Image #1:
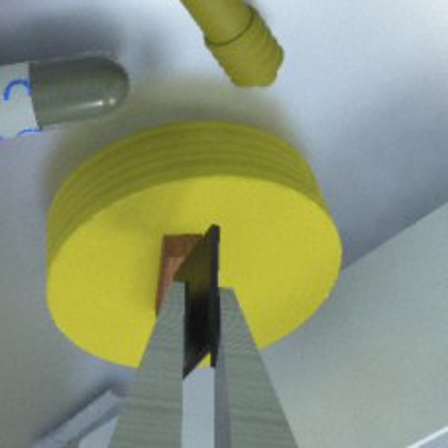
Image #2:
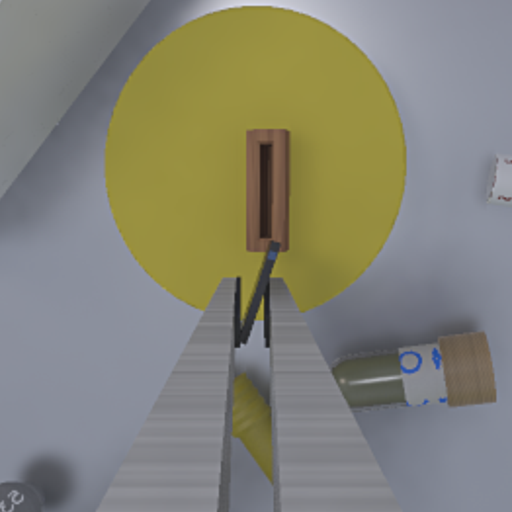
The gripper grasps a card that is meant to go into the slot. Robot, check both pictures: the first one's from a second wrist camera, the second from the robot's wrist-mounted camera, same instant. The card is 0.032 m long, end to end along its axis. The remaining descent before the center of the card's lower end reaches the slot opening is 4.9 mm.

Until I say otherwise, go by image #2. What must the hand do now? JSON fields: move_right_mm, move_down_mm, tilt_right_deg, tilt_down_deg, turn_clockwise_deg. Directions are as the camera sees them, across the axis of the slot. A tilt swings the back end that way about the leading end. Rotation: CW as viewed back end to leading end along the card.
{"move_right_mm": 0.8, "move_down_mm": -24.5, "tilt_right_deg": -12, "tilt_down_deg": 4, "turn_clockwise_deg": -18}
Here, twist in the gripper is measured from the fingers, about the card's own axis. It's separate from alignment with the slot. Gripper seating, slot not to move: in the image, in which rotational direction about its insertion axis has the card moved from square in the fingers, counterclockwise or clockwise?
Clockwise
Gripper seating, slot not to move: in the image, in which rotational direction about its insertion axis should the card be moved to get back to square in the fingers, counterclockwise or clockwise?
Counterclockwise
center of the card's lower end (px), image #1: (195, 250)
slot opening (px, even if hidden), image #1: (181, 295)
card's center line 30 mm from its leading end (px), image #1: (188, 361)
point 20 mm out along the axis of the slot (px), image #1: (192, 360)
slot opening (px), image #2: (265, 191)
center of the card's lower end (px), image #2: (258, 283)
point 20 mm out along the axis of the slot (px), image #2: (249, 192)
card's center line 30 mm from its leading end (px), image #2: (259, 292)
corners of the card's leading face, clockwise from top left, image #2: (269, 240), (277, 242), (248, 326), (240, 324)
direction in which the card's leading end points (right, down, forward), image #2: [0.00, -0.09, 1.00]
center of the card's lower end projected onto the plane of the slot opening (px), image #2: (262, 281)
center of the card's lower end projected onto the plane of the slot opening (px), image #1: (192, 235)
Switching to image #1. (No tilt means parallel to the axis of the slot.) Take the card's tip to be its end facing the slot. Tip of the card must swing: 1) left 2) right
1
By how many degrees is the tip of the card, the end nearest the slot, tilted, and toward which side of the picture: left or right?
12° to the right
